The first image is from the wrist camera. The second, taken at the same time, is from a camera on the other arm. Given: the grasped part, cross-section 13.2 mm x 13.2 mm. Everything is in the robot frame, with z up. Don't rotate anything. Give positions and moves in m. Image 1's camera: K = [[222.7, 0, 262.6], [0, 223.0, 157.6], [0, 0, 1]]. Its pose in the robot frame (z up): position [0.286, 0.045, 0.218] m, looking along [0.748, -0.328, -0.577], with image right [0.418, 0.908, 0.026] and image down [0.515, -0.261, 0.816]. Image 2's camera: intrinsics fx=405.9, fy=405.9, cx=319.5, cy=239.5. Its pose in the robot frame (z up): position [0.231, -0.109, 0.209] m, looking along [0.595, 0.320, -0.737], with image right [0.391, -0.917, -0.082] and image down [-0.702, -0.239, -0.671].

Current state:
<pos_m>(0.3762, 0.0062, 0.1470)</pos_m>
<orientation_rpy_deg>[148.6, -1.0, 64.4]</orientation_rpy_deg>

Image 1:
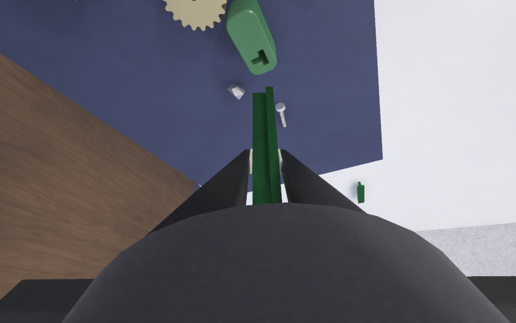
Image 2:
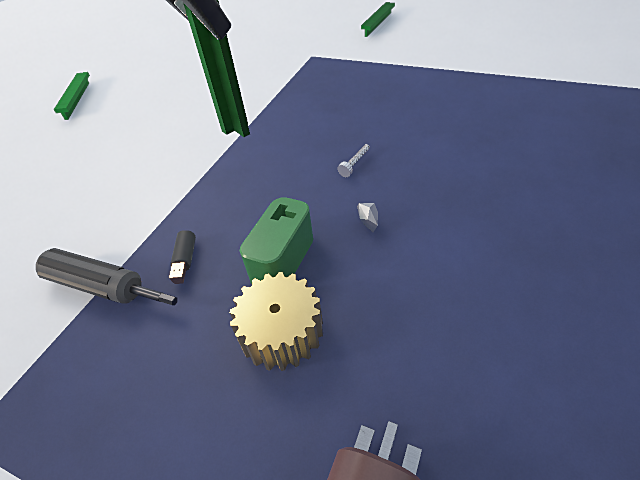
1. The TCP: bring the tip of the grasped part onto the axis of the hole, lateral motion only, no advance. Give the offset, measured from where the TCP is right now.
(0.0134, -0.0079, 0.0000)
